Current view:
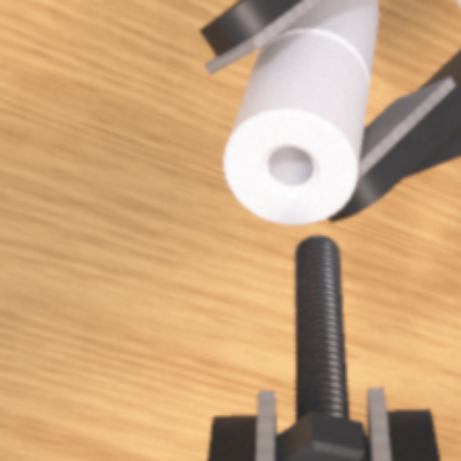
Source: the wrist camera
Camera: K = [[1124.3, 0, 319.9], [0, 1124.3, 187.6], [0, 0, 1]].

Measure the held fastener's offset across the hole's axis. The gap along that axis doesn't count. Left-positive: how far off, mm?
-4.8 mm
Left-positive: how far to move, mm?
4.8 mm
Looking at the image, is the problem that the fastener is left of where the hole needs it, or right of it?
It's right of it.
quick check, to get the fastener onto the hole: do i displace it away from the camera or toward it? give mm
toward the camera, 2.7 mm
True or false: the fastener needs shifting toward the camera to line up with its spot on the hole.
True
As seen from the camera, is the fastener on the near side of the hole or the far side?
far
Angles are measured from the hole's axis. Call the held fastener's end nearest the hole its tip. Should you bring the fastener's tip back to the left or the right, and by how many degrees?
The right, 7.0°
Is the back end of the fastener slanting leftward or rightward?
It slants rightward.
